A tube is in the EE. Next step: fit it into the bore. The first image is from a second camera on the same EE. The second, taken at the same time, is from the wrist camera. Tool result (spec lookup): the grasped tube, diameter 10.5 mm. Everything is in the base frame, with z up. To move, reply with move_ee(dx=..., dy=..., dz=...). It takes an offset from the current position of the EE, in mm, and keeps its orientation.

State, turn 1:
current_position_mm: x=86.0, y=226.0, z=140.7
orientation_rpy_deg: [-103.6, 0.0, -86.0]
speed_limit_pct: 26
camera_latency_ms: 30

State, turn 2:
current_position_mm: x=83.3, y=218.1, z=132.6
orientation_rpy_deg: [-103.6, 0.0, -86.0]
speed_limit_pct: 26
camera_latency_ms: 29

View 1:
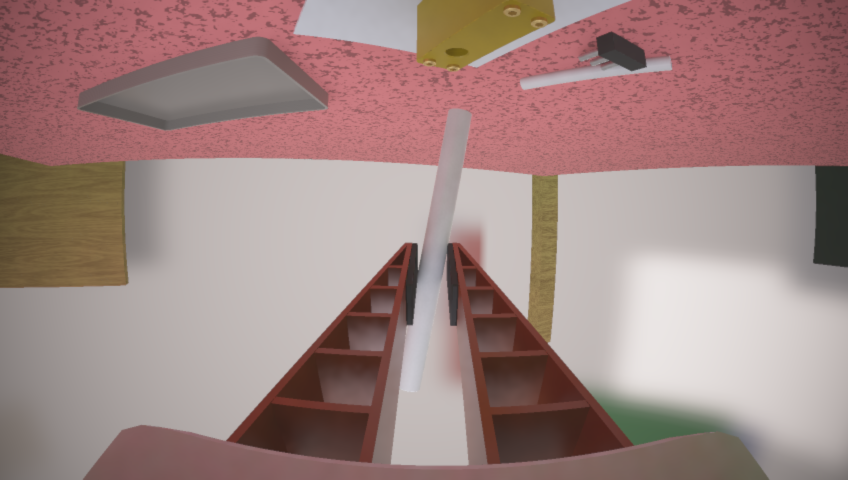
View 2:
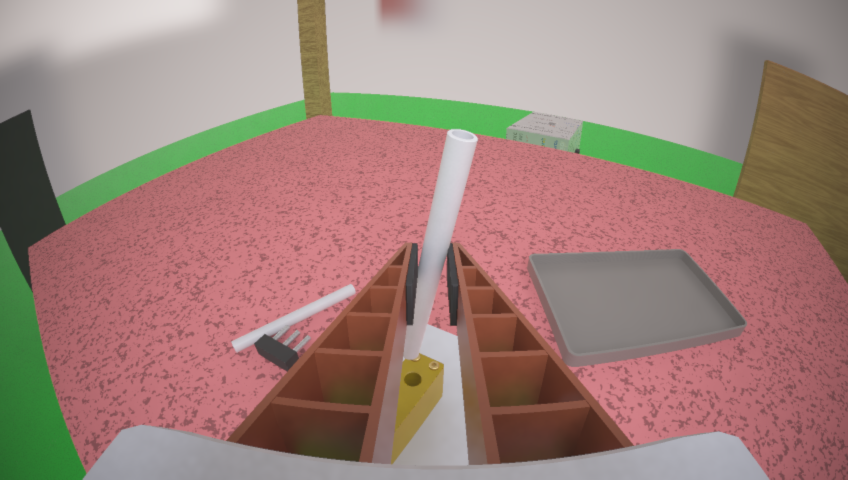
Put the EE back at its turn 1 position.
move_ee(dx=2.7, dy=7.9, dz=8.1)
